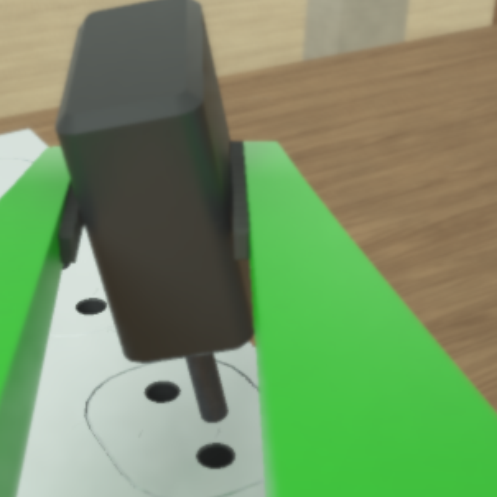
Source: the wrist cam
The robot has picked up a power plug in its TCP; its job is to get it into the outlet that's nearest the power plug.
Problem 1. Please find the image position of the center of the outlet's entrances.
(187, 422)

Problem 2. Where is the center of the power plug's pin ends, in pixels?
(214, 374)

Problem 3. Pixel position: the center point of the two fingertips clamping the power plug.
(162, 154)

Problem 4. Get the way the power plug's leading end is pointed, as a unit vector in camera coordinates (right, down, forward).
[0.21, 0.86, 0.47]

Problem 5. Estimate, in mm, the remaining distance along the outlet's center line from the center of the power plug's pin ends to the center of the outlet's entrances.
9.1 mm

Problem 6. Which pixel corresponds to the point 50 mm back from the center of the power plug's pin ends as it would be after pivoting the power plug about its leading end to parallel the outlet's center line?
(205, 82)

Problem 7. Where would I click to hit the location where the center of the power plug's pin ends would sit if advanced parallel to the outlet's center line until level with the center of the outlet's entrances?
(215, 420)

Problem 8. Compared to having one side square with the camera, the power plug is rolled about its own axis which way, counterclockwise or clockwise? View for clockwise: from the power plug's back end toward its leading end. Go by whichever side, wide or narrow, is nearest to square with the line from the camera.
Clockwise

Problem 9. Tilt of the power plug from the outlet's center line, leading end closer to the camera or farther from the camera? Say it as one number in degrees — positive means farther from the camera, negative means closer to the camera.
5.0

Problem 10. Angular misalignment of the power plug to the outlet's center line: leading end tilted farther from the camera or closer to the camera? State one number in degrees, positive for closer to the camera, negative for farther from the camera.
-5.0

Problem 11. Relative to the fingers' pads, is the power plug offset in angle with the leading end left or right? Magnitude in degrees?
Right, 9.8°

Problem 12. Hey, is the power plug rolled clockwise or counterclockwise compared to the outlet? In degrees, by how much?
Clockwise, 28.3°

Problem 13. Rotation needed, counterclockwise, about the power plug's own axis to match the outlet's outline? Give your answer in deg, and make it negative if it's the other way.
28.3
